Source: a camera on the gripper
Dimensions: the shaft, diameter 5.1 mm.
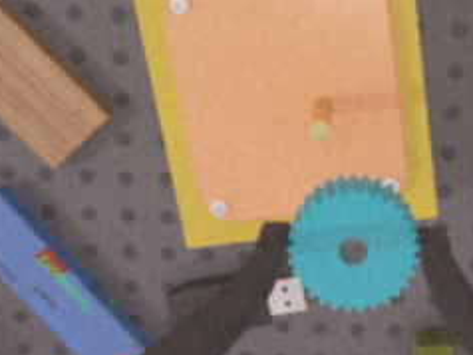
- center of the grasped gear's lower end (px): (354, 232)
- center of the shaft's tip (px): (320, 132)
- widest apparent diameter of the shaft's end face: 22 px
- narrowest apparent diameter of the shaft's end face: 21 px
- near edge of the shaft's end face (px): (320, 121)
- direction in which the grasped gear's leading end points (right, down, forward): [0.03, -0.31, 0.95]
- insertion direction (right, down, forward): [0.01, -0.32, 0.95]
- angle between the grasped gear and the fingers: 1°
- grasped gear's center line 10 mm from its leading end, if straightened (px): (354, 248)
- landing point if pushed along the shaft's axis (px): (353, 220)
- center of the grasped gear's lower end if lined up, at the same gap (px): (319, 140)

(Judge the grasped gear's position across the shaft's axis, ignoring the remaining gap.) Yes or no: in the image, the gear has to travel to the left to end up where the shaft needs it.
Yes

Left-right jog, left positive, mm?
8.2 mm

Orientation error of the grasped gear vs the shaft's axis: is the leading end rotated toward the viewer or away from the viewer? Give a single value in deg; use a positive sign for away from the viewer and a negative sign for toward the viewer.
1

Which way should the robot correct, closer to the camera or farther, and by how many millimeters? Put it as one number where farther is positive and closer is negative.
-21.3 mm

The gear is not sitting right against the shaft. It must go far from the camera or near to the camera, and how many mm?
Near to the camera, by 21.3 mm.
